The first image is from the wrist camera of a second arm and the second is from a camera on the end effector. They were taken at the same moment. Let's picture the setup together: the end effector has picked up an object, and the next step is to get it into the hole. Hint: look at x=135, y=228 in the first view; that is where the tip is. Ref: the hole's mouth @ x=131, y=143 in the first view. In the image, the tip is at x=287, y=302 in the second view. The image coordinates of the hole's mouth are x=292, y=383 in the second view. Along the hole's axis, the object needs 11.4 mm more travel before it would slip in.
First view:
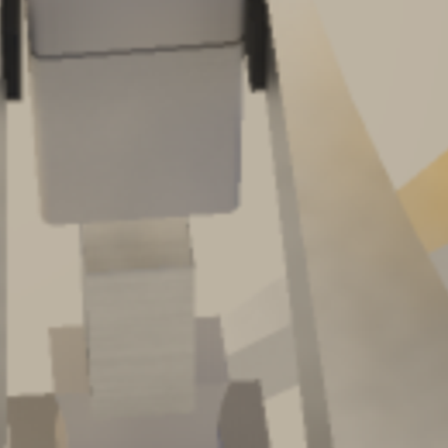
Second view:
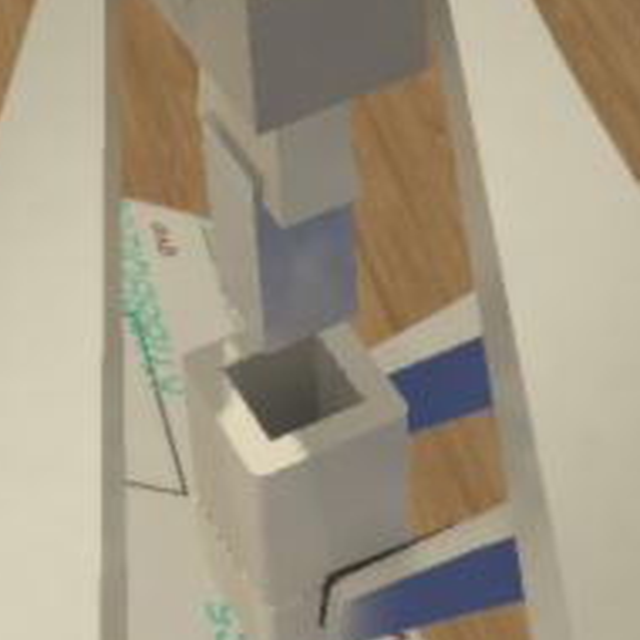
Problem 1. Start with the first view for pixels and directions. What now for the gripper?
It's lined up and straight, so guide it straight in.
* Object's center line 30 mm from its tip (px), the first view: x=139, y=420
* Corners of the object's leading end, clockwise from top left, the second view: x=221, y=288, x=307, y=252, x=355, y=317, x=266, y=354
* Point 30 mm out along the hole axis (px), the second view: x=277, y=156
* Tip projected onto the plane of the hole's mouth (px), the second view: x=292, y=384
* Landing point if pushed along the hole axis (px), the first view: x=133, y=143
